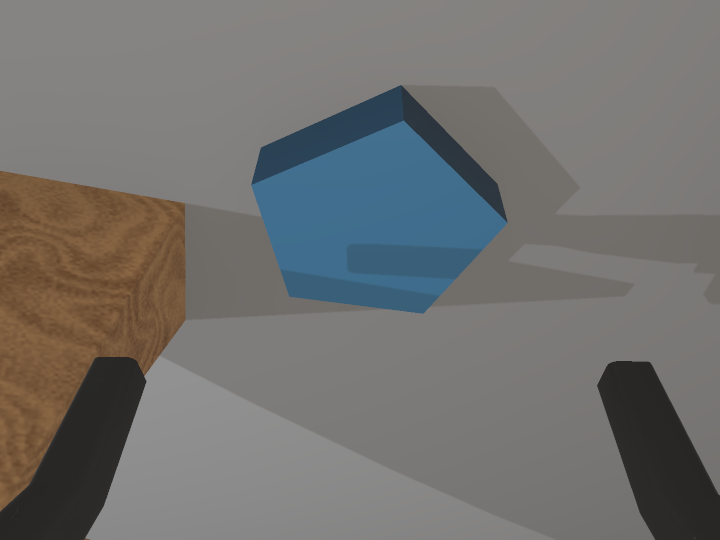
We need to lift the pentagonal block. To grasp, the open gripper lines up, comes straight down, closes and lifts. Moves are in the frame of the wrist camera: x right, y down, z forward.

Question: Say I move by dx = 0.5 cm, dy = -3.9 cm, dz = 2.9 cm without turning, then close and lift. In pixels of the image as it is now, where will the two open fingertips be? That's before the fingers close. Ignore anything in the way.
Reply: [202, 205] and [572, 206]

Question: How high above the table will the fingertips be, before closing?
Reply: 0.7 cm

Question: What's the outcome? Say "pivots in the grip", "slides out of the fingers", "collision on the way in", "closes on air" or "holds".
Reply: holds
